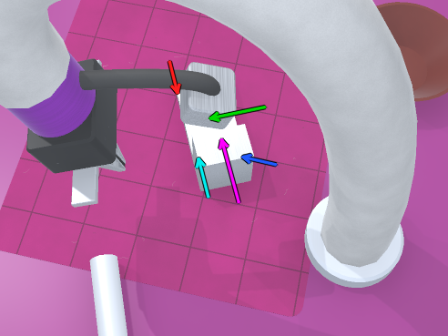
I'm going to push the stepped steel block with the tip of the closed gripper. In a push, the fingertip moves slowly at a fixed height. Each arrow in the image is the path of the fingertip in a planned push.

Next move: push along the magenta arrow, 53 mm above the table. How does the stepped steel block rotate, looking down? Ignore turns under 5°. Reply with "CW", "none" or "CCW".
none
